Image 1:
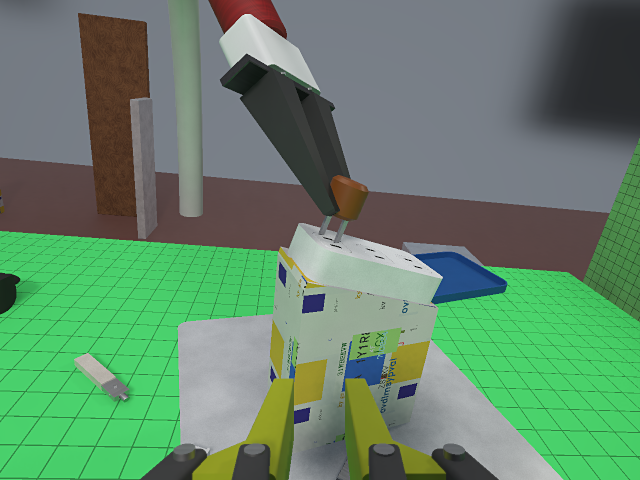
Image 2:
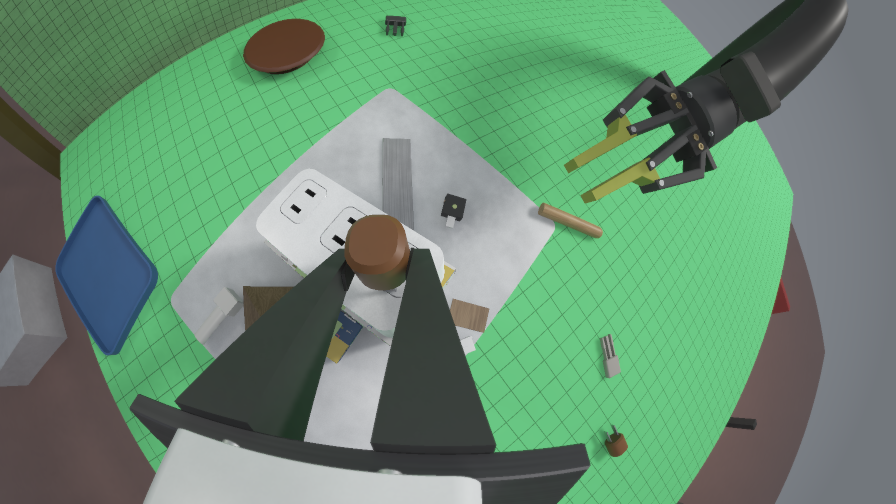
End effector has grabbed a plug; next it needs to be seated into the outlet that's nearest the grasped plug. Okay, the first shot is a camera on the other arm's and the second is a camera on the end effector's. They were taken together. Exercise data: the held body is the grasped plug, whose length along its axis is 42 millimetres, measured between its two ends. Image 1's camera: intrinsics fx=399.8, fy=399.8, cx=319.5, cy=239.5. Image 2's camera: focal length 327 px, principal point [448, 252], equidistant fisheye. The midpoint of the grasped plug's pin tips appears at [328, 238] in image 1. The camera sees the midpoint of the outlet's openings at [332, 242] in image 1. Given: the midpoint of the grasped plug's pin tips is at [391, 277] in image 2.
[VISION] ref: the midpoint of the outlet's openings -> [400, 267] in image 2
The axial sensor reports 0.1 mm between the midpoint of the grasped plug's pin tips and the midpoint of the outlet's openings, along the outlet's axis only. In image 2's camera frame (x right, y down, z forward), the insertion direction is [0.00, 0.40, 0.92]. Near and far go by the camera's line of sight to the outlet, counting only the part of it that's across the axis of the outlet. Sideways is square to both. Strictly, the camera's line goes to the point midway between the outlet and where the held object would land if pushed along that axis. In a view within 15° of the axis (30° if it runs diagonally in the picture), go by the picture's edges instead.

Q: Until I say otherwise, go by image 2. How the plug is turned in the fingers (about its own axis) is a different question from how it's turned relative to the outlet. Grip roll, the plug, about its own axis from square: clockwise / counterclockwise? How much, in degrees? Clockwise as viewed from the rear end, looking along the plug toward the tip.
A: 0 deg

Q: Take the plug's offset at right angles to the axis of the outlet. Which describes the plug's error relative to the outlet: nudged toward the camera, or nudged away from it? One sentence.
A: It's nudged toward the camera.

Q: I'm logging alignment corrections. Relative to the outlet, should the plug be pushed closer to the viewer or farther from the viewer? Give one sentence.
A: It should be pushed farther from the viewer.

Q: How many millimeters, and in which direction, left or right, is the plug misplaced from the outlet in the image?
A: 5.9 mm, left

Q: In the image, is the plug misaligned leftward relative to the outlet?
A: Yes

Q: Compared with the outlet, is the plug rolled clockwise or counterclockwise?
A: Counterclockwise
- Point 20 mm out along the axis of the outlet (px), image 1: [343, 214]
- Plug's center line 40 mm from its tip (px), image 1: [351, 183]
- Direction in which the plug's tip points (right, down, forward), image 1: [-0.37, 0.90, 0.24]
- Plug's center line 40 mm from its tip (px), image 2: [374, 242]
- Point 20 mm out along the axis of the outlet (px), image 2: [393, 251]
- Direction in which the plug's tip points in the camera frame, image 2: [0.00, 0.40, 0.92]
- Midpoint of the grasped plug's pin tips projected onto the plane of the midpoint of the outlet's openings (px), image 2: [391, 277]
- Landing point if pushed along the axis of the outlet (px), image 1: [328, 238]

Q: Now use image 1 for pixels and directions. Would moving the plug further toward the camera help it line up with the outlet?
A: Yes

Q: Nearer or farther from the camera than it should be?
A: farther
